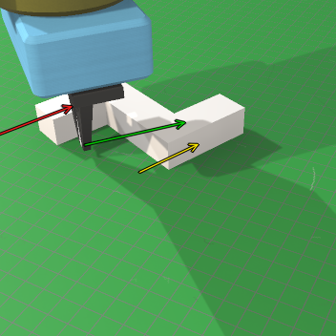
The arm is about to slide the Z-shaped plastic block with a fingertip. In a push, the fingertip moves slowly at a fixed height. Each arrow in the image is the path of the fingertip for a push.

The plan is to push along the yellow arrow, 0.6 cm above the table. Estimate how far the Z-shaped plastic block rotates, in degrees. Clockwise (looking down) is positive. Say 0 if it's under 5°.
-23
